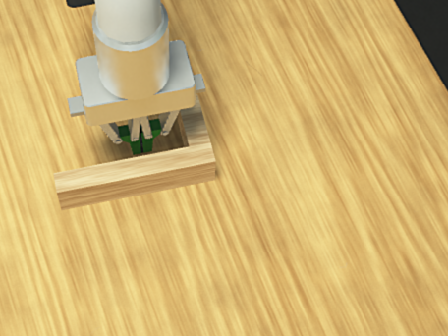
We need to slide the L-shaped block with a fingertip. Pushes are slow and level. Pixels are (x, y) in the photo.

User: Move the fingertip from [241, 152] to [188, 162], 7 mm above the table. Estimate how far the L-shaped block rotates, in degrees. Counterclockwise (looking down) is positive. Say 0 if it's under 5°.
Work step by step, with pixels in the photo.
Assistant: In the photo, it goes mostly left.
The center of mass is at [151, 164]. Projected to the push's height, it's at [152, 169].
The push's line passes through the center of mass.
Pushing left, through the center of mass, slides it with almost no turn.
Answer: 0
